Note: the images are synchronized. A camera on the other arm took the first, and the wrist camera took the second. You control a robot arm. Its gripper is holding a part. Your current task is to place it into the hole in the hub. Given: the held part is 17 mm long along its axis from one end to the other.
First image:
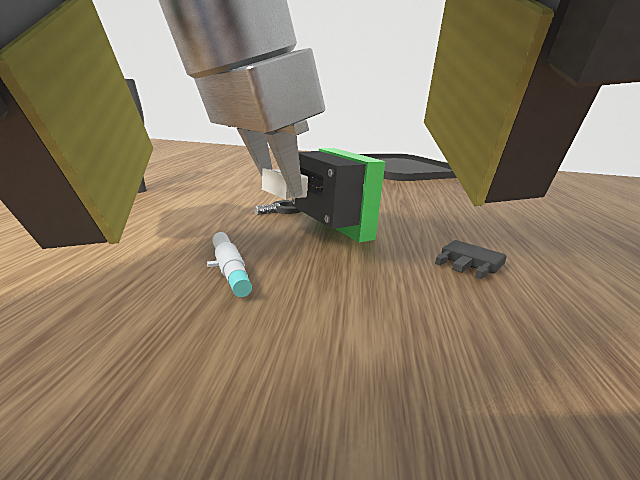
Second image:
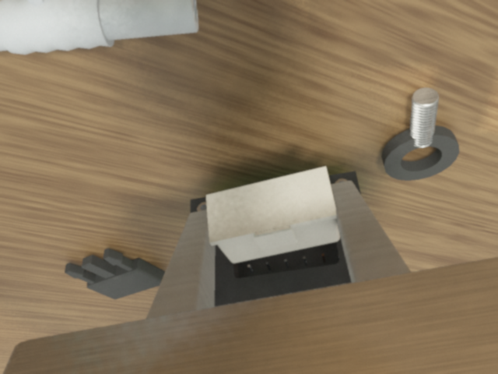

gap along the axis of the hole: 12.2 mm
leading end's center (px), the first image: [294, 182]
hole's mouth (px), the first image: [310, 181]
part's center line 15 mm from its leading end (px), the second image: [269, 207]
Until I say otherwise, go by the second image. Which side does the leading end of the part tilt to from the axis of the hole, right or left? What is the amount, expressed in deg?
right, 3.8 degrees
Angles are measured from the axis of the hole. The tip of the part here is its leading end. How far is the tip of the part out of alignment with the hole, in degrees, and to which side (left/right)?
3.8 degrees, right
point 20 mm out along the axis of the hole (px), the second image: [273, 219]
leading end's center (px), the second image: [281, 230]
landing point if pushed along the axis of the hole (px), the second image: [287, 248]
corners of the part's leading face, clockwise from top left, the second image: [226, 221], [330, 197], [341, 241], [230, 264]
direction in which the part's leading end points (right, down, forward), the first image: [0.82, -0.11, 0.56]
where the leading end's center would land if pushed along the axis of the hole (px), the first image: [309, 181]
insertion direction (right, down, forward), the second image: [0.21, 0.55, 0.81]
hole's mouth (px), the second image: [283, 249]
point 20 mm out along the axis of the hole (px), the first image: [285, 183]
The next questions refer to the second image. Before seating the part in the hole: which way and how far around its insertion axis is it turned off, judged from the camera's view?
counterclockwise 2.0°
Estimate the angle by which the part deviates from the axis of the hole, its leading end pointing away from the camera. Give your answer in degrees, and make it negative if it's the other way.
2.3
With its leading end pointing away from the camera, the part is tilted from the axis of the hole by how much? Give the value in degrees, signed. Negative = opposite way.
2.3
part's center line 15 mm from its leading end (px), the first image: [276, 183]
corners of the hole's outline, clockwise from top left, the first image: [299, 167], [323, 176], [322, 197], [299, 186]
